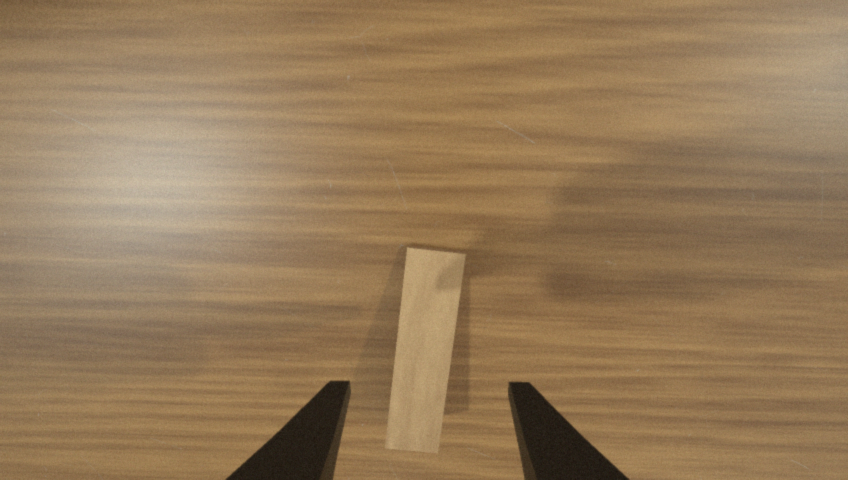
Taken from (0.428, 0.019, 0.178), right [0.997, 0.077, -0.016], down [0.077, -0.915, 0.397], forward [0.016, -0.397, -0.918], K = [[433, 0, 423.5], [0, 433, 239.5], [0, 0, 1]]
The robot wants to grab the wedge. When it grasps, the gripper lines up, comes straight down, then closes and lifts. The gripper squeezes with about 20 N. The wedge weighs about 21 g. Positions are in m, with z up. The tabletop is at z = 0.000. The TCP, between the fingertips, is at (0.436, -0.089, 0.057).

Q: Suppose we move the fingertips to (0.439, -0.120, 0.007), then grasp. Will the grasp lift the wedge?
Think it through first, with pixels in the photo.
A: Open fingertips: (373, 363) and (488, 364)
Their height above the table: 0.007 m
Way in: clear.
The fingers overlap it by 0.009 m from their tips.
Width at the pads: 0.026 m
Once gripped, the pads press on it about 5° from head-on.
Weight: about 21 g
Center of mass: (420, 370), 0.003 m horizontally from the middle of where it's gripped
The pads can hold that.
Answer: Yes
